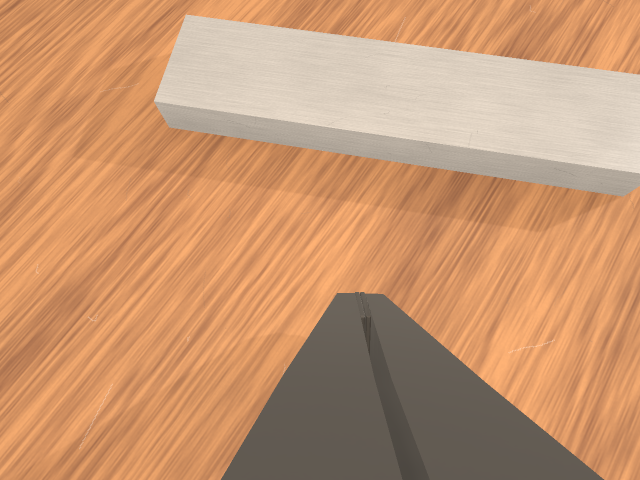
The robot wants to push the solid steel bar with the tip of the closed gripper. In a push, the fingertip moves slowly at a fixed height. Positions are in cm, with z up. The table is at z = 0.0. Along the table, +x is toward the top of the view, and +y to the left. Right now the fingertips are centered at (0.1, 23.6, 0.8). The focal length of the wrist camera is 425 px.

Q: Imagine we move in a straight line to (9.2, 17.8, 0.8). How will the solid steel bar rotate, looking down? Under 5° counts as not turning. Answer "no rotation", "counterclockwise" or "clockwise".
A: counterclockwise

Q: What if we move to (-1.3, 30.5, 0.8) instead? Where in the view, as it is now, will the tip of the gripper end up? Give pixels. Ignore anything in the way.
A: (131, 367)

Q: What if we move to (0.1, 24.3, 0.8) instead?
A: (336, 318)
